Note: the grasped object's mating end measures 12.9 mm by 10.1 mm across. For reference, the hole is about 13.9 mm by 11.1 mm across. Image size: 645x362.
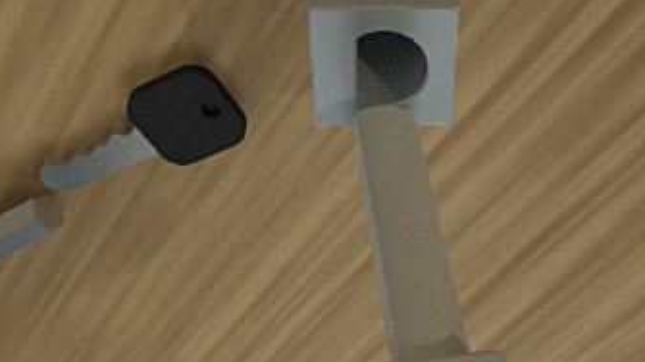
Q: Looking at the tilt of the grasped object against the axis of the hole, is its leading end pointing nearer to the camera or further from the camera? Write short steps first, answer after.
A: Leading end at (377, 130)
30 mm back along its center line: (408, 288)
If it were straight, that would be at (379, 267)
The difference has a component of 24.5 px further from the camera
At about 4.79 px/mm, that's 24.5 / 4.79 = 5.1 mm
Its tail end leans asin(5.1 / 30) = 10° that way, so its leading end points nearer to the camera
Final answer: nearer
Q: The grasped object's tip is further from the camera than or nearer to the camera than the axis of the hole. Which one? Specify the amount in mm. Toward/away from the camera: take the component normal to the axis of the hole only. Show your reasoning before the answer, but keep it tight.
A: Leading end at (377, 130), hole at (383, 70)
Gap along the axis ≈ 3.0 mm
Pushed straight in, it lands at (377, 119)
Its miss has a component of 48.8 px further from the camera
Scale that way ≈ 5.04 px/mm
Offset = 48.8 / 5.04 = 9.7 mm
Final answer: 9.7 mm further
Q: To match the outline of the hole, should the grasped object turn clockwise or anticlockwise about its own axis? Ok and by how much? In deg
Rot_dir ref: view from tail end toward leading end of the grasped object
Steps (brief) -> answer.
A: Across its leading end, its midline runs from (349, 133) to (405, 128)
Matched to the hole, that would run from (349, 133) to (405, 128)
So it's rolled about 0°
Final answer: 0 degrees
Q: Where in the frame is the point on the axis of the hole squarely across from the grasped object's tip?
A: (383, 81)
